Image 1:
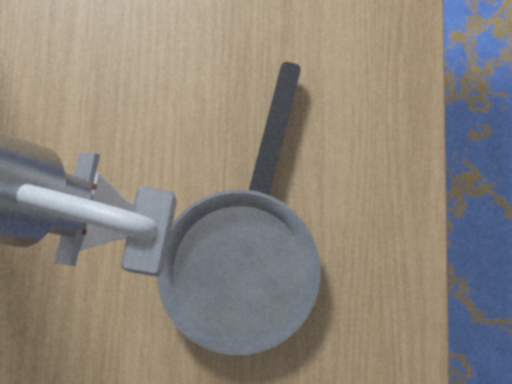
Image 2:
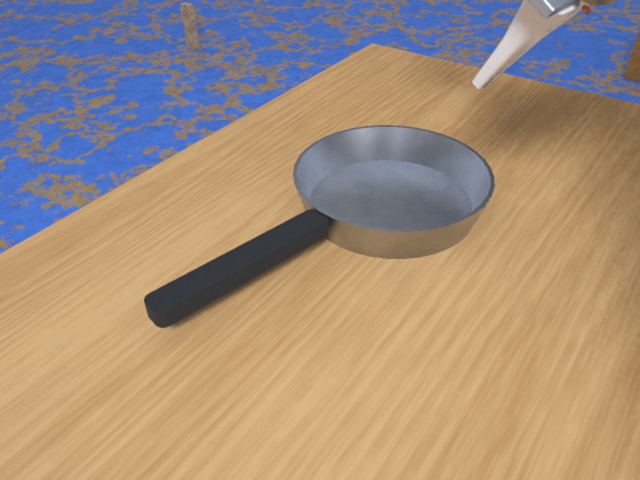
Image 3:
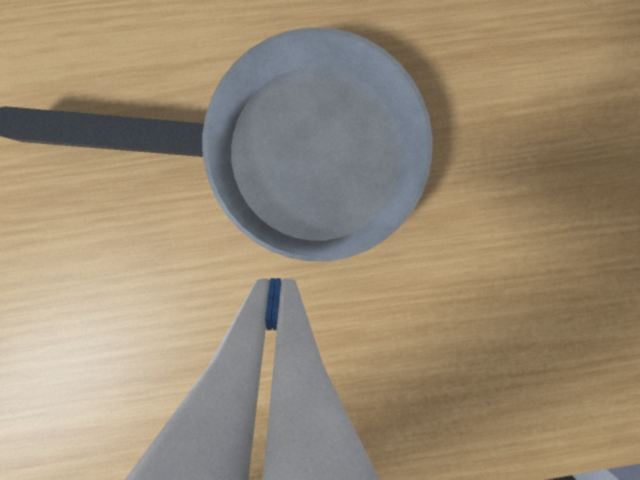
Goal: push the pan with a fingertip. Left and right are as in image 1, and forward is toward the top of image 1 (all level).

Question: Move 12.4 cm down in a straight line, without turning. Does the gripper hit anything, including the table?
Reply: Yes.
